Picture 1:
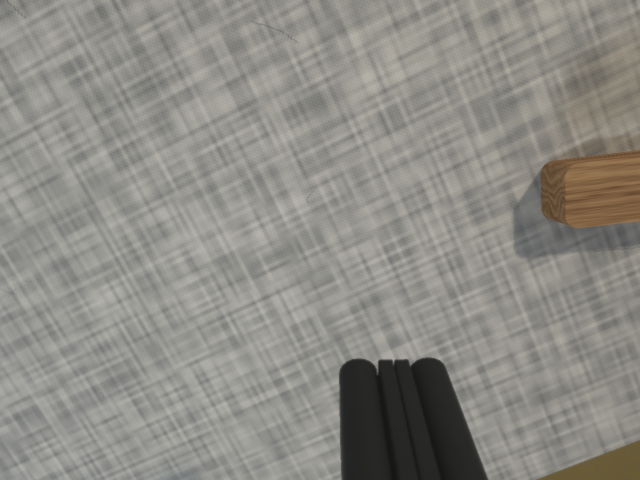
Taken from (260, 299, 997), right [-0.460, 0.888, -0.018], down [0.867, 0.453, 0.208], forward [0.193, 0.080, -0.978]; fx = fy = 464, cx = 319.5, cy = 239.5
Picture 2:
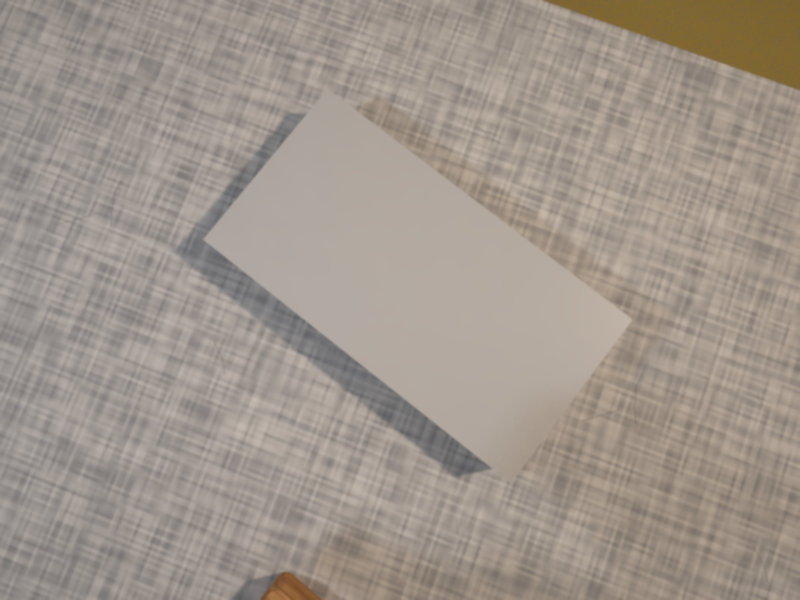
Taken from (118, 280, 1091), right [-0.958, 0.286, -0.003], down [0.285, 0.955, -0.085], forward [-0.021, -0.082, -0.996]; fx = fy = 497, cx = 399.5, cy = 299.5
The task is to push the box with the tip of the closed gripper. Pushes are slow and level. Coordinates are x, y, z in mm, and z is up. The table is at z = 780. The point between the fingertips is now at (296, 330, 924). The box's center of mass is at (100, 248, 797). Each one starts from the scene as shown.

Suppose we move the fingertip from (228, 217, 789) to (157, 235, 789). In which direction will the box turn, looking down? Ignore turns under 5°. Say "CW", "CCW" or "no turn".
CW

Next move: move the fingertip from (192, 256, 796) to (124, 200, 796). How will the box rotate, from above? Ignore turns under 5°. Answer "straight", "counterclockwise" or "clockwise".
clockwise

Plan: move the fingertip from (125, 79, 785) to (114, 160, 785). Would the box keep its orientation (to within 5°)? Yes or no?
Yes

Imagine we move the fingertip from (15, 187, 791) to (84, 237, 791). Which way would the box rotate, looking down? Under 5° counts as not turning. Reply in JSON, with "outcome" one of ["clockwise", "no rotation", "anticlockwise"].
{"outcome": "no rotation"}

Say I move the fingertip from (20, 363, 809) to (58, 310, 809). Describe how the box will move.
It slides along with almost no turn.

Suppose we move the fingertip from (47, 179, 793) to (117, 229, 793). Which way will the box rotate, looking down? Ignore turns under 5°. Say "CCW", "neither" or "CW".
CCW

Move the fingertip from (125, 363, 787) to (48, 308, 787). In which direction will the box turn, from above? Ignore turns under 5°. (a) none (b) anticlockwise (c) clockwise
b

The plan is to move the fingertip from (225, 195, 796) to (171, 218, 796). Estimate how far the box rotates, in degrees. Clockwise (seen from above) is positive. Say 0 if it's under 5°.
10

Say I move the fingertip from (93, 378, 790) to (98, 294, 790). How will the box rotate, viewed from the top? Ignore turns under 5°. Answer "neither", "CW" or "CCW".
CCW

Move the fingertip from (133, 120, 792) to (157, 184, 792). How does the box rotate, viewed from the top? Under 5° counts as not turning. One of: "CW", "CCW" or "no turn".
CCW

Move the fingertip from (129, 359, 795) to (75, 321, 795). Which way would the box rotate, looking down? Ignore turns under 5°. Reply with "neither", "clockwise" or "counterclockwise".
counterclockwise

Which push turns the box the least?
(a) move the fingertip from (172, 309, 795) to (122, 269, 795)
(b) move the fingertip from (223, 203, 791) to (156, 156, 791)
(a)
